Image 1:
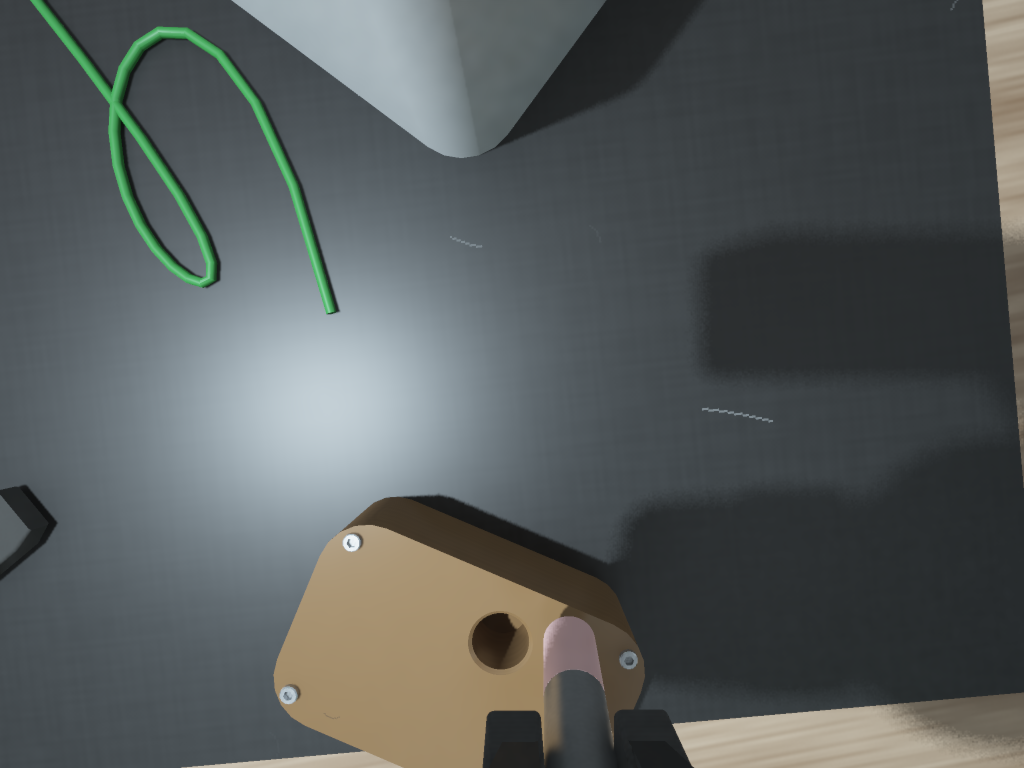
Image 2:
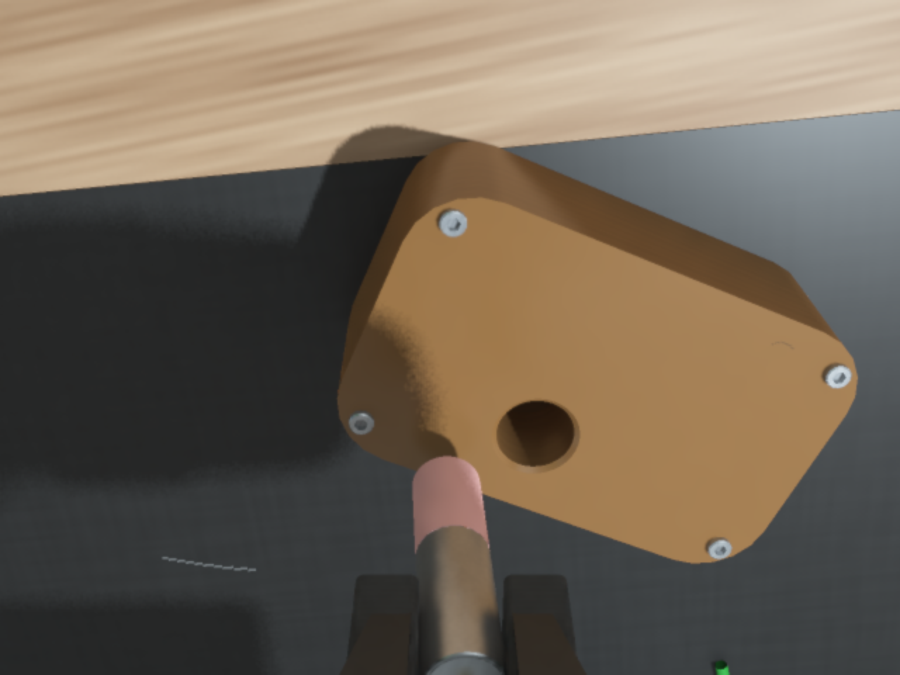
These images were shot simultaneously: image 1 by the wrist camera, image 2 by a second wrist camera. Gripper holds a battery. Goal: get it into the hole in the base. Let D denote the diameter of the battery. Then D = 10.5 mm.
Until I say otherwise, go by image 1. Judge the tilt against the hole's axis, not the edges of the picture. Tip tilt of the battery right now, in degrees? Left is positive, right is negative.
-2°
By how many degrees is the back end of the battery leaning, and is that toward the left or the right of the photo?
2°, toward the left.
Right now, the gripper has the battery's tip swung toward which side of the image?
Right
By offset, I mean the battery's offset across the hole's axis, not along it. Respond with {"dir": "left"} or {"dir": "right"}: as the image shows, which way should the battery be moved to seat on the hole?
{"dir": "left"}
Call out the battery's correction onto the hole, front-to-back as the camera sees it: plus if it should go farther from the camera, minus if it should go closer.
+4 mm
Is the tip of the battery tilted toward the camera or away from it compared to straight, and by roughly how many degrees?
Toward the camera, 2°
